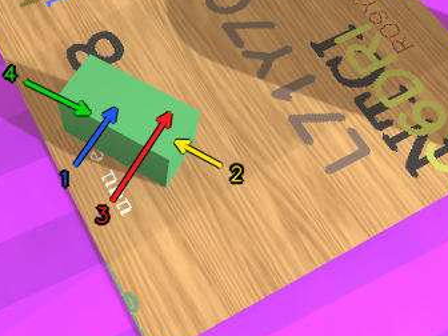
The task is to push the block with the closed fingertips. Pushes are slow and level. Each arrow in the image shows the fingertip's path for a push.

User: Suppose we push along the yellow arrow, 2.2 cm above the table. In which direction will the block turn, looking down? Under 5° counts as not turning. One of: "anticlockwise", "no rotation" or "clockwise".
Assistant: no rotation

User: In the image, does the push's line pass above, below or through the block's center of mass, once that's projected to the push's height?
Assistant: Through it

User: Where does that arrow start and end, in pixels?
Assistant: From [220, 165] to [176, 141]
